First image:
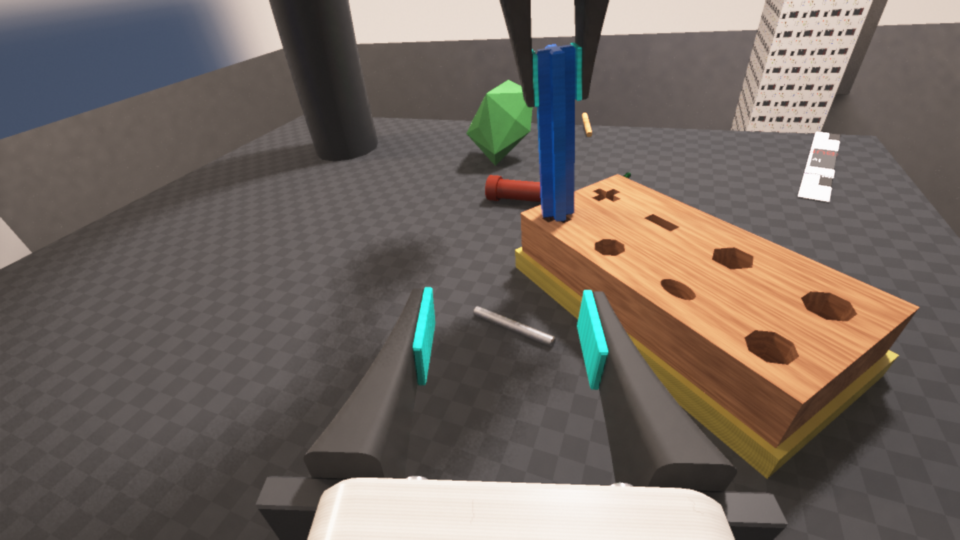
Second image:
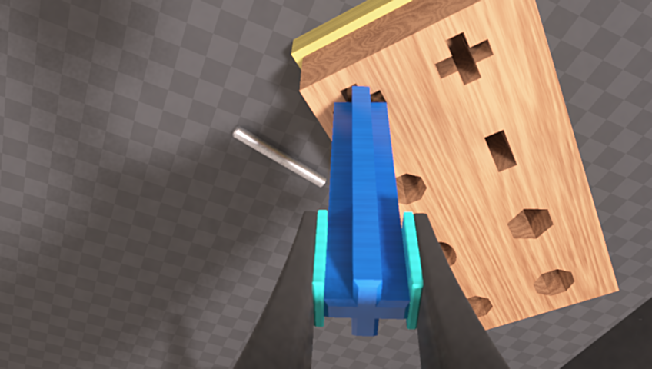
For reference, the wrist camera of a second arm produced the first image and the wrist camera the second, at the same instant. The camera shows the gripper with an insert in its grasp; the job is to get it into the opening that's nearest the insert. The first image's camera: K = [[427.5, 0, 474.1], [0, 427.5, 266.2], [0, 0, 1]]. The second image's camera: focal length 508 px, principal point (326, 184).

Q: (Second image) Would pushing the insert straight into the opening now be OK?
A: Not yet. Twist the insert 28 deg anticlockwise, as seen from its back end. Then guide it straight in.
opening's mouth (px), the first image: (557, 215)
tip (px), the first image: (557, 214)
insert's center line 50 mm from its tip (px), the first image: (556, 134)
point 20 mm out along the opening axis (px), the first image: (558, 185)
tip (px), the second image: (360, 108)
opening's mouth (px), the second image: (359, 108)
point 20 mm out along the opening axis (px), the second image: (362, 137)
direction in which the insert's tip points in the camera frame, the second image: [0.04, -0.61, 0.80]
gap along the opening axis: 0.5 mm
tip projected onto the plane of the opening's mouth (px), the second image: (359, 107)
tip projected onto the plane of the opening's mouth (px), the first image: (557, 215)

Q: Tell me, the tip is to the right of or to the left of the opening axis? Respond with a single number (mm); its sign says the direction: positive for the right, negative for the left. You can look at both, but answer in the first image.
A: 0.0
